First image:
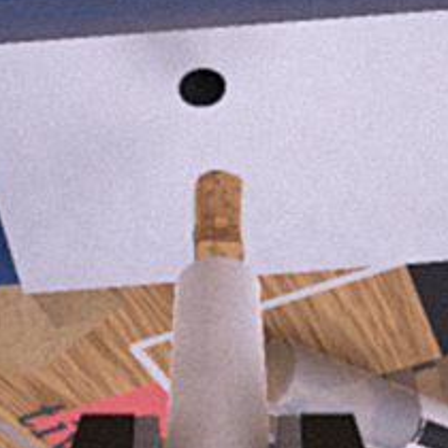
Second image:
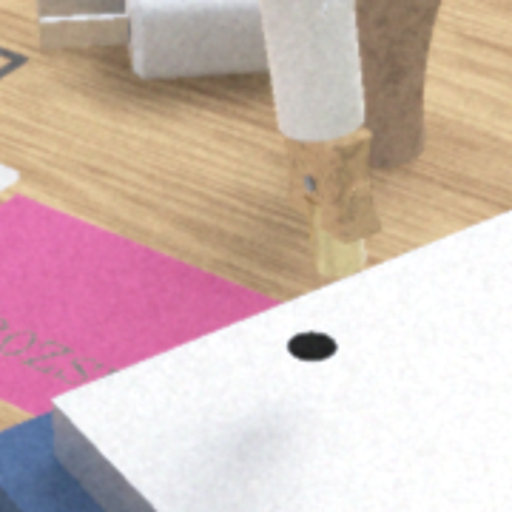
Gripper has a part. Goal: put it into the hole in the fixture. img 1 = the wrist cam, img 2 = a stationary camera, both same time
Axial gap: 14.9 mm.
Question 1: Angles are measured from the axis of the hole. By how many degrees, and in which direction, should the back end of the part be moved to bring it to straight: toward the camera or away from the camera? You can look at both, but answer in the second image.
4°, toward the camera

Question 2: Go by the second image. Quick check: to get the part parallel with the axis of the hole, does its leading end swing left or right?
Left

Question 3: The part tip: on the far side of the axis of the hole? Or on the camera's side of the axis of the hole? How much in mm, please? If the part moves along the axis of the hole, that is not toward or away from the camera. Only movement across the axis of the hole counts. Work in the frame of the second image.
2.6 mm to the camera's side

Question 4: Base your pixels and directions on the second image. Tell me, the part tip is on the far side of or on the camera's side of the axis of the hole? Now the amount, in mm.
2.6 mm to the camera's side

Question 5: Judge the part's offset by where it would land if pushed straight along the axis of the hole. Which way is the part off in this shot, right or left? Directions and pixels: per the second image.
It's off to the right.

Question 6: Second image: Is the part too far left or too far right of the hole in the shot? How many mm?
Right, 3.0 mm
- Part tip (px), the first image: (217, 188)
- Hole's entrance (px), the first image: (202, 88)
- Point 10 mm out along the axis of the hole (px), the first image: (207, 140)
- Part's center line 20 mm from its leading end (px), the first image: (217, 292)
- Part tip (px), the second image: (339, 263)
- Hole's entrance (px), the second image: (312, 346)
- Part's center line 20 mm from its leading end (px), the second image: (321, 116)
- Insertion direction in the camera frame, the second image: [-0.05, 0.85, 0.52]
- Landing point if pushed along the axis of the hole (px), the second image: (335, 360)
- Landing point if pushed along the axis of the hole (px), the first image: (209, 110)
